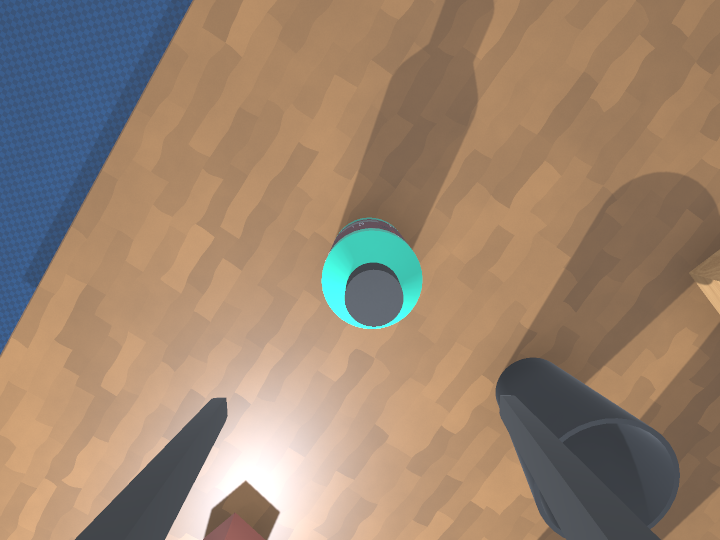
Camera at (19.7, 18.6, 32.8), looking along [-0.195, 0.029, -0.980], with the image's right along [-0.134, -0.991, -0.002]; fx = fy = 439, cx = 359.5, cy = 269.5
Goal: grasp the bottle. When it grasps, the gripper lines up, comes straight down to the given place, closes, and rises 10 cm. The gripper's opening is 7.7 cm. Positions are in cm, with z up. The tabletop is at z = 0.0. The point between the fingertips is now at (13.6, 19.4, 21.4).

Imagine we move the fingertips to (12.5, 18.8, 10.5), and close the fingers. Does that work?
No.
